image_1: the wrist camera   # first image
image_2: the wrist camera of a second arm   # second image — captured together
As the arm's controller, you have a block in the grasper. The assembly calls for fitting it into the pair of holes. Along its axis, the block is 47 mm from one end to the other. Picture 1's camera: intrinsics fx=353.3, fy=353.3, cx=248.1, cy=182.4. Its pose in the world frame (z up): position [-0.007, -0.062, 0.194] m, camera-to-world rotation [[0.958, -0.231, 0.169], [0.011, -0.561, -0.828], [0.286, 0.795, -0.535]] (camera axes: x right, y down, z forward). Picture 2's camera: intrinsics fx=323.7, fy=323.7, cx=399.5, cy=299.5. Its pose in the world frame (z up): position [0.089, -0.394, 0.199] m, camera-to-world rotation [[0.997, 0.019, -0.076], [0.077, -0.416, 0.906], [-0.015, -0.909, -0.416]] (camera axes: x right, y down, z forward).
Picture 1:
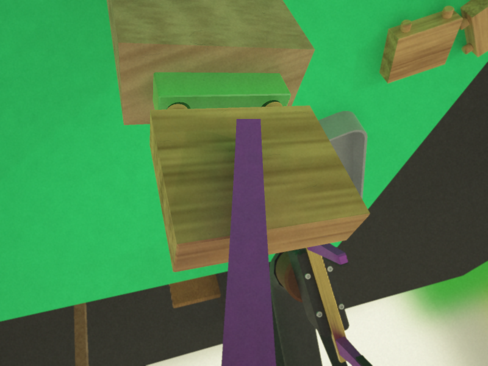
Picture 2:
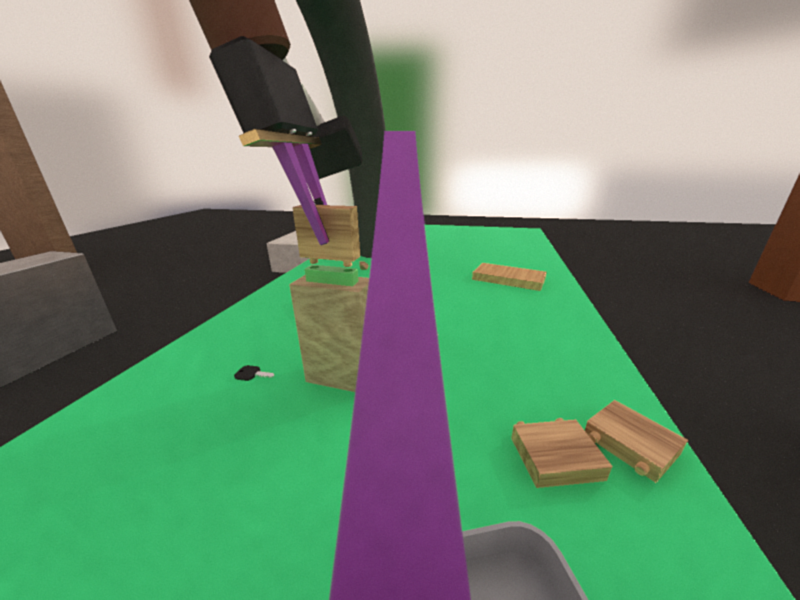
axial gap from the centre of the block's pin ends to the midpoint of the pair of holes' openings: 3 mm
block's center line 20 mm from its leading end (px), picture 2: x=328, y=240
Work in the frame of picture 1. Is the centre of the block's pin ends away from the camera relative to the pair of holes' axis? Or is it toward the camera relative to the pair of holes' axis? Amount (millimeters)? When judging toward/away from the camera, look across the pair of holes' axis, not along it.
3 mm toward
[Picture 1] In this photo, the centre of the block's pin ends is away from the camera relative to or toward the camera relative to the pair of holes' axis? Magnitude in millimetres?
3 mm toward
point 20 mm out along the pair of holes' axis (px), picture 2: x=328, y=245
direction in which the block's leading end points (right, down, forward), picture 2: [0.02, 0.91, 0.41]
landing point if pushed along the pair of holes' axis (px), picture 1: x=224, y=103
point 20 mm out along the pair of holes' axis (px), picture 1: x=243, y=156
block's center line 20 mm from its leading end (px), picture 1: x=244, y=158
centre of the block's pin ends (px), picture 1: x=226, y=110
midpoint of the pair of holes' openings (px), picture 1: x=226, y=110
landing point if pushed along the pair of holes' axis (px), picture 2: x=331, y=267
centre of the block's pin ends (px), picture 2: x=330, y=264
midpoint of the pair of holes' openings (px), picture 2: x=330, y=268
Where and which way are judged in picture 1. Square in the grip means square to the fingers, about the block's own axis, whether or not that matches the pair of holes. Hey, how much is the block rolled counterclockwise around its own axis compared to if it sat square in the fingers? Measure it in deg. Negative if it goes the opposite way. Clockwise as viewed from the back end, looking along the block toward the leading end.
-13.5
